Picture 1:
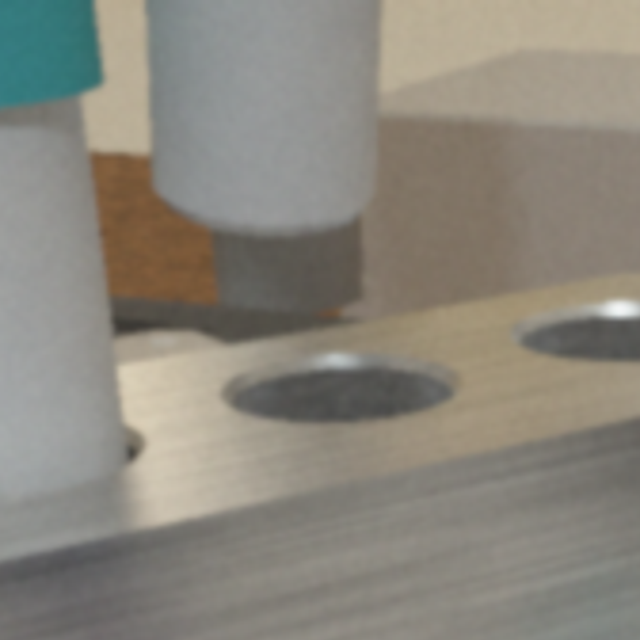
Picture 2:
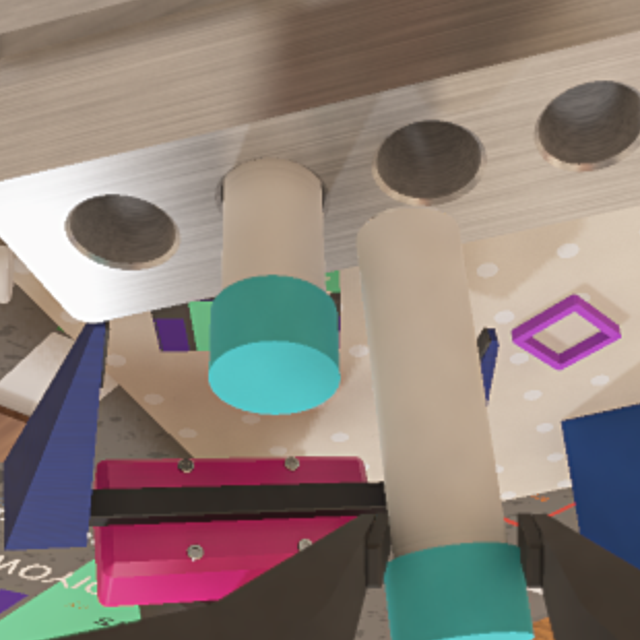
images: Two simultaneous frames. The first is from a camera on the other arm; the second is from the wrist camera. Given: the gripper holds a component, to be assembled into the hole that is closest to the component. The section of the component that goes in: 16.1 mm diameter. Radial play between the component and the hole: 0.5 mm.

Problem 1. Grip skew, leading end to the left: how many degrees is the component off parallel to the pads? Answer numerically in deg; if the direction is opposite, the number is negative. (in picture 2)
8
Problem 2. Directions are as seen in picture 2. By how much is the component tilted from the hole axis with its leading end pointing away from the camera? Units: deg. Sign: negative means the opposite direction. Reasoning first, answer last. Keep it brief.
If it were straight, the component would be seen about 48° from end-on
It's seen about 59° from end-on
Its rear end leans 59 - 48 = 11° further from the camera, so its leading end points nearer to the camera
Answer: -11
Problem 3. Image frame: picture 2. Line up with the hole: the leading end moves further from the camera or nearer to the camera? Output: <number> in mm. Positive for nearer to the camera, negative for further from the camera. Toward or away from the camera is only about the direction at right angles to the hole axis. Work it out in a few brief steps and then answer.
Picture 2: leading end at [407, 231], hole at [429, 165]
Picture 1: leading end at [264, 196], hole at [342, 386]
Let g be the gap along the axis, d the offset away from picture 2's camera, and s the offset to the right in picture 2
s ≈ -4.6 mm
In picture 2 it looks 9.4 mm out along the axis: 0.7 g + 0.71 d + 0.01 s = 9.4
In picture 1 it looks 13.6 mm out along the axis: 0.96 g - 0.26 d + 0.09 s = 13.6
Solving: g = 14.4 mm, d = -0.9 mm
Answer: -0.9
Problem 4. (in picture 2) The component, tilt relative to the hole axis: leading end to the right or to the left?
left
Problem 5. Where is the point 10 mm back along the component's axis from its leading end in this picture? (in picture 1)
[264, 53]
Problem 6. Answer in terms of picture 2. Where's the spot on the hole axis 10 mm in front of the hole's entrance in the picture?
[434, 211]
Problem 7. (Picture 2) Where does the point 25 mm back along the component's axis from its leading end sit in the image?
[427, 379]
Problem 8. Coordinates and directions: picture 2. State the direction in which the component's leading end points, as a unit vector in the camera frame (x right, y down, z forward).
[-0.13, -0.94, 0.31]
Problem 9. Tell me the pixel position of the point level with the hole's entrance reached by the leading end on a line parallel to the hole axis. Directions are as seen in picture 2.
[400, 164]
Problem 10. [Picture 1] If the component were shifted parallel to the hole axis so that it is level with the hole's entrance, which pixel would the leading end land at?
[281, 392]
